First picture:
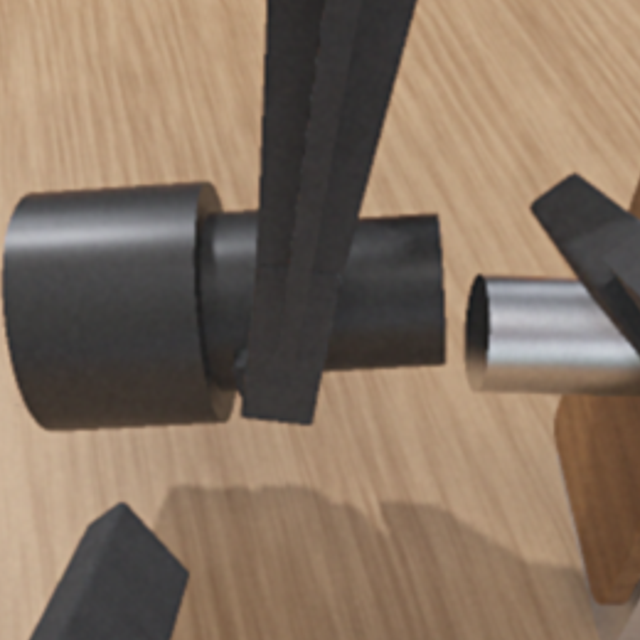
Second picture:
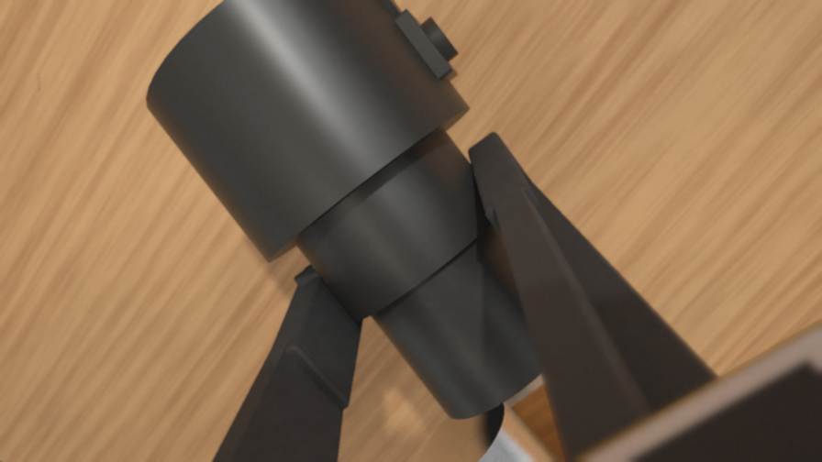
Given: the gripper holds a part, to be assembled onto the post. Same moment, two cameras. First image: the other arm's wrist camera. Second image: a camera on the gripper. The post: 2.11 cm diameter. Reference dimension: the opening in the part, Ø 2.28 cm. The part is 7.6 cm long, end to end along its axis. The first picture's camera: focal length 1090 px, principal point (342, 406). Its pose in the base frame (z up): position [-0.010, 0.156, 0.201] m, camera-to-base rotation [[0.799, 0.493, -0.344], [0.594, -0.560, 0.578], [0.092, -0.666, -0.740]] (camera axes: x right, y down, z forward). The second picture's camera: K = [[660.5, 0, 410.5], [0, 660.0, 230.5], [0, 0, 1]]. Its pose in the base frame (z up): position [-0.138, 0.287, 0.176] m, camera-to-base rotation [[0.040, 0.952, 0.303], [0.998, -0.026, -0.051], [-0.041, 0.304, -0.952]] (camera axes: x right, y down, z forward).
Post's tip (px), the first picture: (476, 333)
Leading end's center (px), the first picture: (442, 289)
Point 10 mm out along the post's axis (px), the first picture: (420, 331)
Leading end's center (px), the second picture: (509, 367)
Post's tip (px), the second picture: (460, 438)
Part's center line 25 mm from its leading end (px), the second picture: (427, 261)
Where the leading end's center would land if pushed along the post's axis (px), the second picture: (522, 381)
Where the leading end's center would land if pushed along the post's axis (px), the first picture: (462, 290)
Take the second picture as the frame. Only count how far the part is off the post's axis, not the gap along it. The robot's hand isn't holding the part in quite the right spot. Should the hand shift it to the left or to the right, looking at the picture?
It should shift it to the left.
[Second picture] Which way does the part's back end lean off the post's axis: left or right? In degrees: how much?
6° right
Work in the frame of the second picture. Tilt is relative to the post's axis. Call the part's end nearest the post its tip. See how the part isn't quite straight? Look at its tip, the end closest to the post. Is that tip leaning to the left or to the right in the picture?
Left
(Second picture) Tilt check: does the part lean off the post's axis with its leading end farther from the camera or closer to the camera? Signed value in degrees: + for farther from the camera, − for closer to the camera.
-8
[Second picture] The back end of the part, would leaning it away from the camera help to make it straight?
No
